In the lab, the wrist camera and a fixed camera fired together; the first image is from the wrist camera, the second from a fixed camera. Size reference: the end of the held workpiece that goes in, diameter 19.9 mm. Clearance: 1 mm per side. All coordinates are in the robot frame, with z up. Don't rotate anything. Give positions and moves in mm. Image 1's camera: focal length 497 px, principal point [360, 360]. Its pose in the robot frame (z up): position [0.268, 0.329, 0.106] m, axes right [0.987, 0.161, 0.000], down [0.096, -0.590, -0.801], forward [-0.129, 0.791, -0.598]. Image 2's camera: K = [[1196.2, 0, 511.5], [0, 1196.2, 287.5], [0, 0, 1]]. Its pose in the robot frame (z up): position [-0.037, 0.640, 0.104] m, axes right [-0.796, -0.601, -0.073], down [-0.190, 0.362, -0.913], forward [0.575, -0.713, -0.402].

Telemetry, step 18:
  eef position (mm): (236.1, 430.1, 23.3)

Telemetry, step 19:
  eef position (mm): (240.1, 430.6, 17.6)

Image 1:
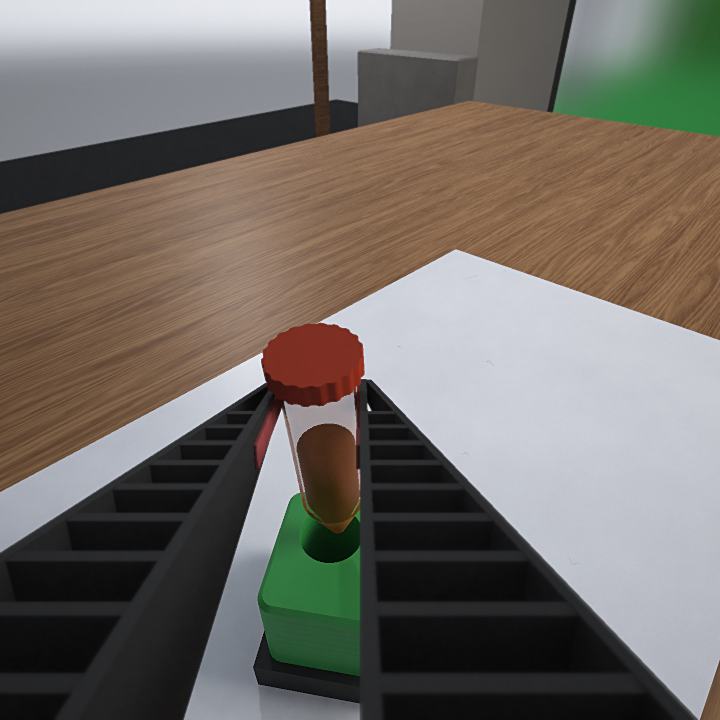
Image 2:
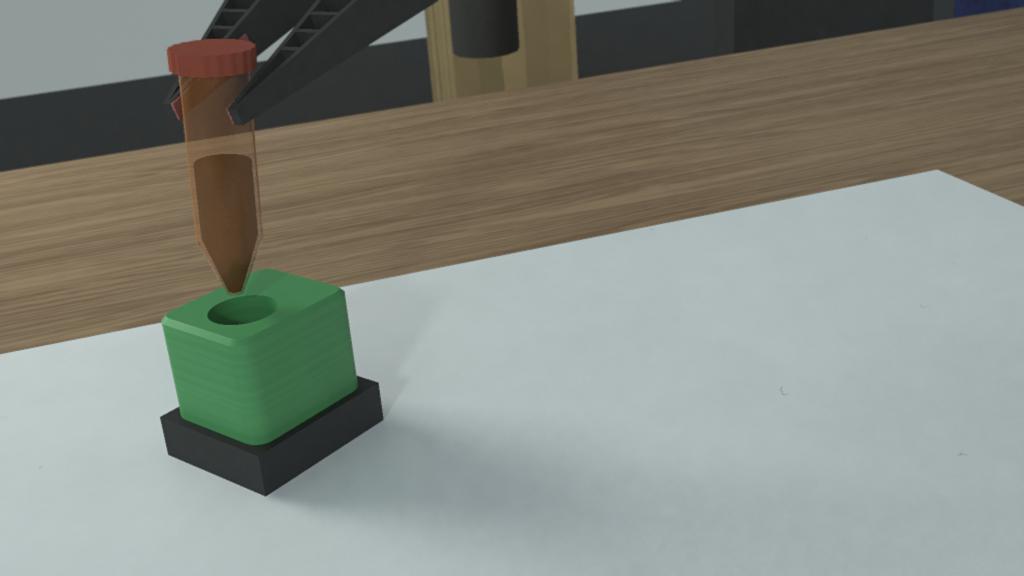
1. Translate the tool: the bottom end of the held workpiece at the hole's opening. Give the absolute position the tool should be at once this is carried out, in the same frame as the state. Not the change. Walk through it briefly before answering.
Now at (240.1, 430.6, 17.6)
Move by (-2.7, 0.3, -5.1)
x: 240.1 - 2.7 = 237.4
y: 430.6 + 0.3 = 430.9
z: 17.6 - 5.1 = 12.5
So: (237.4, 430.9, 12.5)
